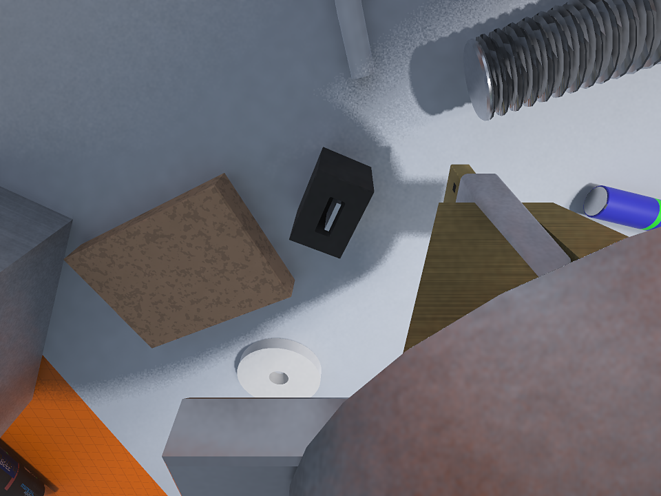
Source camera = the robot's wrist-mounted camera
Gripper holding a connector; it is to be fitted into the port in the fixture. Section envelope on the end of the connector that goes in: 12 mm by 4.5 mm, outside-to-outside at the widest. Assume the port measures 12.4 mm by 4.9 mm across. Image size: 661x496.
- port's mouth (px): [329, 217]
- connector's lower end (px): [455, 187]
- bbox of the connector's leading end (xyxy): [441, 163, 469, 208]
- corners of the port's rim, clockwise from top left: [329, 196], [345, 202], [329, 237], [314, 231]
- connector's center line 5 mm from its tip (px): [461, 196]
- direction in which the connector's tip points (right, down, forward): [-0.01, -0.58, 0.82]
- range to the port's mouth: 11.2 cm
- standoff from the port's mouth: 11.4 mm
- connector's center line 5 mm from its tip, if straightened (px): [460, 195]
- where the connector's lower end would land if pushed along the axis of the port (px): [445, 170]

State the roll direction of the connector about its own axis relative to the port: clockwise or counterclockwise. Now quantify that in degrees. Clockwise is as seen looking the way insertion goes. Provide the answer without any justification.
22.2 degrees counterclockwise

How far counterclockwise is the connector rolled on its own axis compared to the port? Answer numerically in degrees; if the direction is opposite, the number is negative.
22.2

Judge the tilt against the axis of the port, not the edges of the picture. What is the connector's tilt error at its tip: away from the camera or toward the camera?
The tip is off by 4.5° toward the camera.

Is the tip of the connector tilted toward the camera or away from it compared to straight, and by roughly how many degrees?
Toward the camera, 4.5°

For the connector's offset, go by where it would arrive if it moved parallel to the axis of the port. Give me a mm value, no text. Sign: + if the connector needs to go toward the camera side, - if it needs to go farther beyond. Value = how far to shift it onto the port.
-7.1

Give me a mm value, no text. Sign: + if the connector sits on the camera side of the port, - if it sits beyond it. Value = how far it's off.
7.1

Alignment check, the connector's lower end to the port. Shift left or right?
left
